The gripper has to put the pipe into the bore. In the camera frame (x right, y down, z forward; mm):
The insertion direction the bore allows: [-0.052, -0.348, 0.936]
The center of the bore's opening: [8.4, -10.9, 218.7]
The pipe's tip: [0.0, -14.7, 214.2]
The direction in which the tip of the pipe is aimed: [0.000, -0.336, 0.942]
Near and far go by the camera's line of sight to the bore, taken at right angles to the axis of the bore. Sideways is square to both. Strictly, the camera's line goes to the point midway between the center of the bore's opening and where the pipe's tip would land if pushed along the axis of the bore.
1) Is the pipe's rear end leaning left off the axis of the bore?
yes
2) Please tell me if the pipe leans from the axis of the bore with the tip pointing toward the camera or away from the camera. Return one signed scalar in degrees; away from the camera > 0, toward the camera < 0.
1.4
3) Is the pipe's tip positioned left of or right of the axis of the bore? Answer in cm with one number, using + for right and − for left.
-0.71
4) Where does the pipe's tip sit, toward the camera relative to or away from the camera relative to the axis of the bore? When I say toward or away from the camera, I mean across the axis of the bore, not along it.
toward
